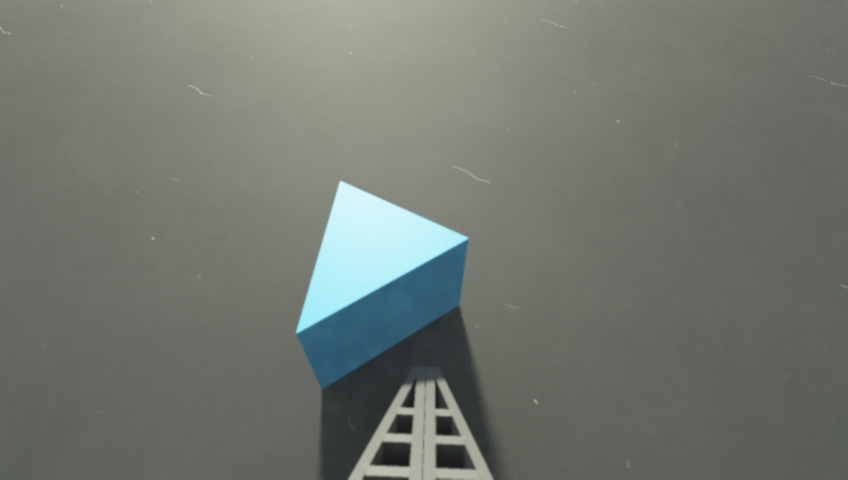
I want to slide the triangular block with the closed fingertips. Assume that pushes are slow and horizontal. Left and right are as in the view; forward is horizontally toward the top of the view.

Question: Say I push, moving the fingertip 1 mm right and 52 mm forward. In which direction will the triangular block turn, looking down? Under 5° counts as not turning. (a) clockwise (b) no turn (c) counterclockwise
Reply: c
